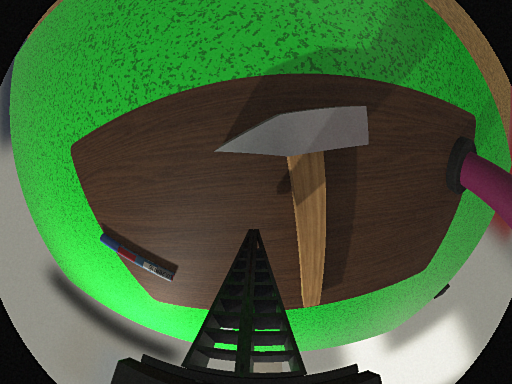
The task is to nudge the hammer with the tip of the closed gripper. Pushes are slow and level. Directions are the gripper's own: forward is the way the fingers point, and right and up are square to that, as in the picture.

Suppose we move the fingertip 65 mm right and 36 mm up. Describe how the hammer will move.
It slides, and turns counterclockwise by about 30° (seen from above).

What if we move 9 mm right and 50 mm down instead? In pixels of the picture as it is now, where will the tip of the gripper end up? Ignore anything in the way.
[264, 266]

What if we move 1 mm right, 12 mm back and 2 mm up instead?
[254, 238]
